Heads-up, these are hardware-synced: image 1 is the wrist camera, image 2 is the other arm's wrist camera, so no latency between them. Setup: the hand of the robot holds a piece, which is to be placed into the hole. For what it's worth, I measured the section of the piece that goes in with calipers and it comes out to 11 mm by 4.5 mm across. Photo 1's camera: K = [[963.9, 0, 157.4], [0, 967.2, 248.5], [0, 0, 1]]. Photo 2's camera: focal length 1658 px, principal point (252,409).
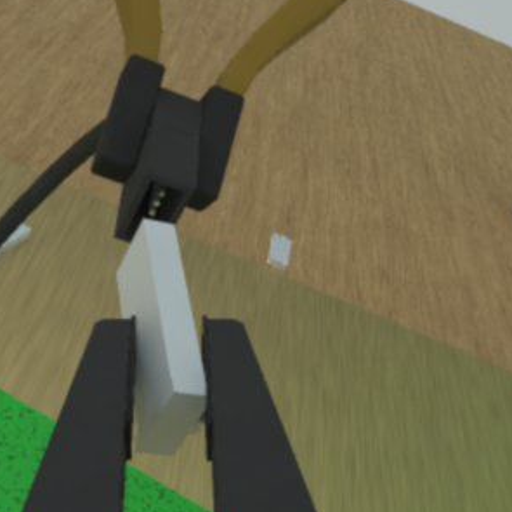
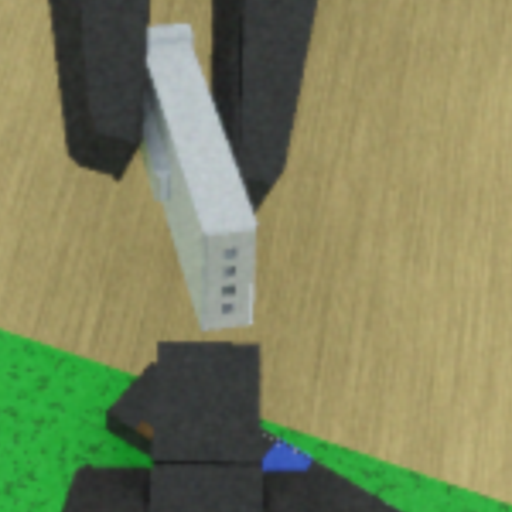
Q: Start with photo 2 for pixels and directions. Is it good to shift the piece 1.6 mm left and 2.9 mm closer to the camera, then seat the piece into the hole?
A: Not yet. That move goes the wrong way. Swing the piece's rear end 13° right, pivoting on its tip. Move the piece 1.6 mm left and 2.9 mm farther from the camera. Then push it straight in.
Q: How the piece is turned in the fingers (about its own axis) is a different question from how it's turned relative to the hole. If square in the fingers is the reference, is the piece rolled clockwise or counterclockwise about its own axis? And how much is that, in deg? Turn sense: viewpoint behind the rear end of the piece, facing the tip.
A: Clockwise, 22°
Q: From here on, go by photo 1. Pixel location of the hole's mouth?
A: (153,214)
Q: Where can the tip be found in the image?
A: (144,247)
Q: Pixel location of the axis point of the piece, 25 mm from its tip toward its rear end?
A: (168,393)
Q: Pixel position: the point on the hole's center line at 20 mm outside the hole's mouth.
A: (142,307)
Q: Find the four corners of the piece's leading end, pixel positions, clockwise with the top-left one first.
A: (143,217), (173,223), (145,276), (116,271)
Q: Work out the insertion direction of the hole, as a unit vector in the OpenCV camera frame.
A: [0.07, -0.65, 0.76]
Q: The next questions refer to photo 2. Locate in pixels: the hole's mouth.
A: (208,404)
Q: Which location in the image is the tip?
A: (229,281)
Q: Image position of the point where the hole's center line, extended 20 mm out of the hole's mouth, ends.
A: (211,243)
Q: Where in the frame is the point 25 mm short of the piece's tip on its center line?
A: (171,110)
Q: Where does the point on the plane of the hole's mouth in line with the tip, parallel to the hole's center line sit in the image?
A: (228,378)
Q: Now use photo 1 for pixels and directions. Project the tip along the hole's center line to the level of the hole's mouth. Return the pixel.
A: (151,197)
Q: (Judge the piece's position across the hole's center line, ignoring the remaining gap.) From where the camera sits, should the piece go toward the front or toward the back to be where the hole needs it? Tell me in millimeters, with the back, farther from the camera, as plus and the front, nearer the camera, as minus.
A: +3.2 mm
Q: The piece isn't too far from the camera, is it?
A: No, it isn't.
